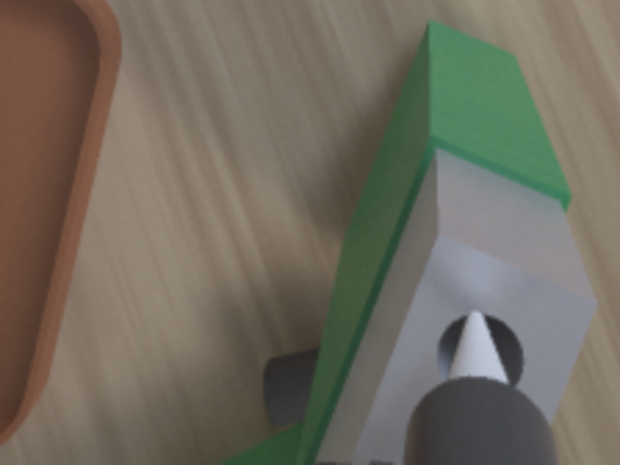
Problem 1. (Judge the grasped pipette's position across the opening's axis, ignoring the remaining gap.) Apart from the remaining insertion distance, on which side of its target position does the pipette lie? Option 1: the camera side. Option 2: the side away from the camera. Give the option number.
1

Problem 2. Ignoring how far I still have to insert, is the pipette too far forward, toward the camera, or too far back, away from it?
It's too far forward.

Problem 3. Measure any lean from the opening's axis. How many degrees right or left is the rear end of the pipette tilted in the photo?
2.1° left.
